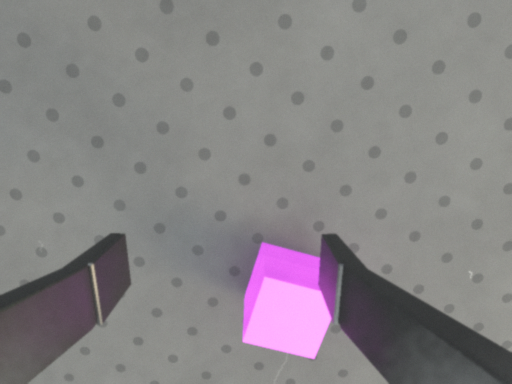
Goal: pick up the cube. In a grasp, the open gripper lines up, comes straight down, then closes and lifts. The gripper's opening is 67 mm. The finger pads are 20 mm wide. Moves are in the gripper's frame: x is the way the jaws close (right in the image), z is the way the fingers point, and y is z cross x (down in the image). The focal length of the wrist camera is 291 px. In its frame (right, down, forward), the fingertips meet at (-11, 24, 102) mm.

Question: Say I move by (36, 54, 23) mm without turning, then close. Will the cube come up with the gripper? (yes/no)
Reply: yes

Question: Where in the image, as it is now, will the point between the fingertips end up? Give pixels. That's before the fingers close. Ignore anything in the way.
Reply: (308, 338)

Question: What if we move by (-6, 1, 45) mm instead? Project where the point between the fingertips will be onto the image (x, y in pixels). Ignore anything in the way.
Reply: (220, 217)

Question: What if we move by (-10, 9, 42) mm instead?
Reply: (213, 236)

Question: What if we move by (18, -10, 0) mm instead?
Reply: (275, 233)

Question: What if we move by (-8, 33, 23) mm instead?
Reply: (212, 301)

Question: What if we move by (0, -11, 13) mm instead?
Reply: (227, 218)

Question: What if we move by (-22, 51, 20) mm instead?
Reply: (183, 337)

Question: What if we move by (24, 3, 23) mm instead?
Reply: (285, 240)
